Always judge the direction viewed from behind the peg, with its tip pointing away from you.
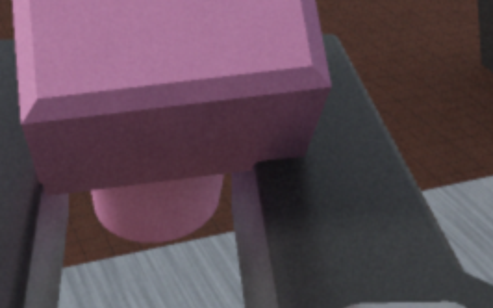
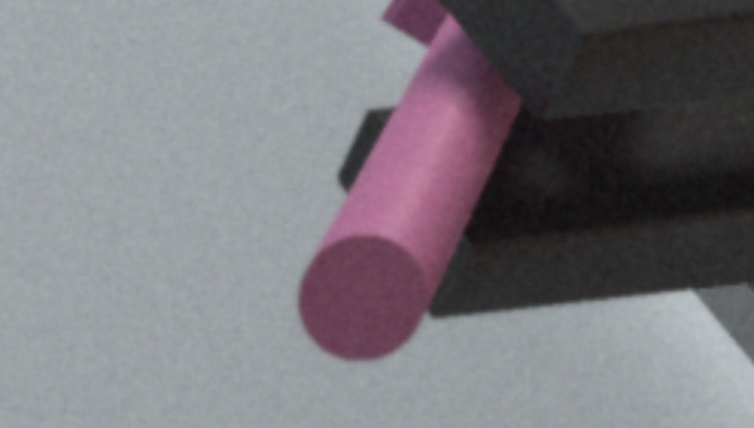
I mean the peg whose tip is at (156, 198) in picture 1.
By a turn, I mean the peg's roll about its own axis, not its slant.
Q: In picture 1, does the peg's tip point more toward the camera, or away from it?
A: Away
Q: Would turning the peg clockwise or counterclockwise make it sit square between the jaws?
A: Clockwise
